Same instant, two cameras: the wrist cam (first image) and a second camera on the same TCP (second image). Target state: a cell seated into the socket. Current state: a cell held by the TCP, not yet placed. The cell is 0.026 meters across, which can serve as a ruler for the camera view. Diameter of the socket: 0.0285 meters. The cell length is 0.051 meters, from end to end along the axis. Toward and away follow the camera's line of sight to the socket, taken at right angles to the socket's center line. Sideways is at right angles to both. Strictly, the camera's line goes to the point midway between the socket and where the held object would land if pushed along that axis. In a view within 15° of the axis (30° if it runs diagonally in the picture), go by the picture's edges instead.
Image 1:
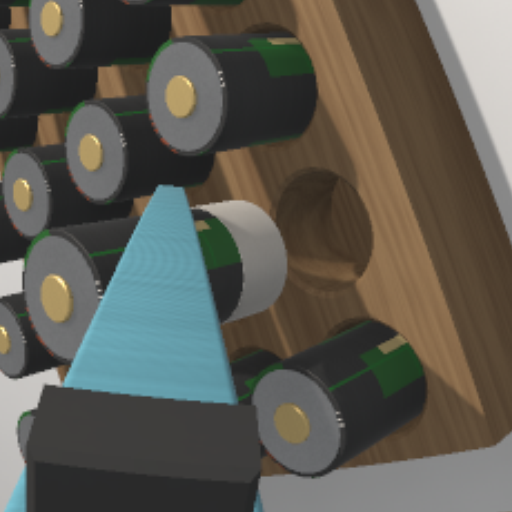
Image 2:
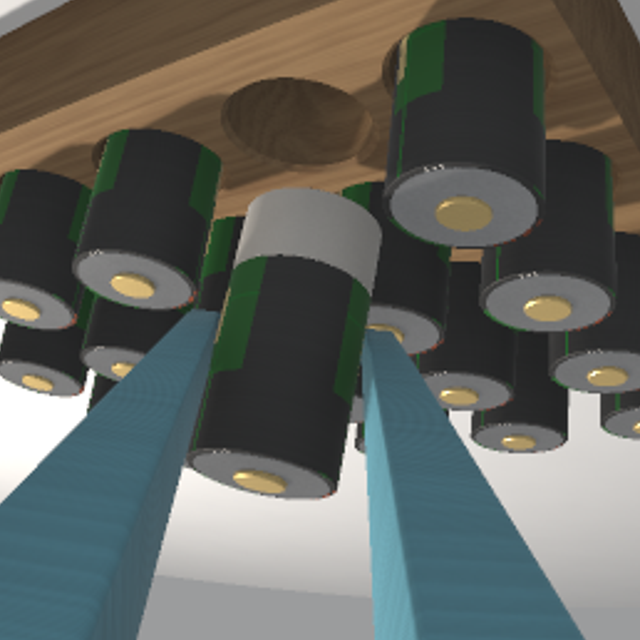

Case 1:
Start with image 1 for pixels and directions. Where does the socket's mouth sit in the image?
(318, 233)

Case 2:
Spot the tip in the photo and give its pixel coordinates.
(242, 257)

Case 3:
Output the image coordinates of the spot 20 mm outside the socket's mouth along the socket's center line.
(260, 251)

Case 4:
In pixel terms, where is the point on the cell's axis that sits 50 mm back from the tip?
(59, 298)

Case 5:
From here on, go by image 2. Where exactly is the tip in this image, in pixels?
(314, 225)

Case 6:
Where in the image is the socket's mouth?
(299, 128)

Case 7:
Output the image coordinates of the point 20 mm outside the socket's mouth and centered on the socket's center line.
(284, 218)

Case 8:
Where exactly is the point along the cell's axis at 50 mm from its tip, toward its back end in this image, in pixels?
(260, 477)

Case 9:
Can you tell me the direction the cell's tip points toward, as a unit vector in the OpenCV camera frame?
[0.18, -0.84, 0.52]

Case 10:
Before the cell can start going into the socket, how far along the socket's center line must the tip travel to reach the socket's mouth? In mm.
16 mm

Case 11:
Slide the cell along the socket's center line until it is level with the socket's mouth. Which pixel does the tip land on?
(324, 155)

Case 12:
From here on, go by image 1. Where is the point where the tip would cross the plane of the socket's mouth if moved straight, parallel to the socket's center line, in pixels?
(289, 242)

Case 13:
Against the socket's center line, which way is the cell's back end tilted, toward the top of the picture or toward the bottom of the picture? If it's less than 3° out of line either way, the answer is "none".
none

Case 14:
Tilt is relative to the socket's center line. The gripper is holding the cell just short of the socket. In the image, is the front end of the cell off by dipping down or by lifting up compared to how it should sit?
down

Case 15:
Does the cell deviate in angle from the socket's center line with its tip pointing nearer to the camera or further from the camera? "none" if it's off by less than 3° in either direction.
none

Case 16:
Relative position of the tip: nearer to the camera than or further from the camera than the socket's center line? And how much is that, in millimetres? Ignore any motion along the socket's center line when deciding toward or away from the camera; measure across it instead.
further, 10 mm

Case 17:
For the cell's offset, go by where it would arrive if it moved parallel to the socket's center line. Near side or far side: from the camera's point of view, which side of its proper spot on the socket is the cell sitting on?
Far side
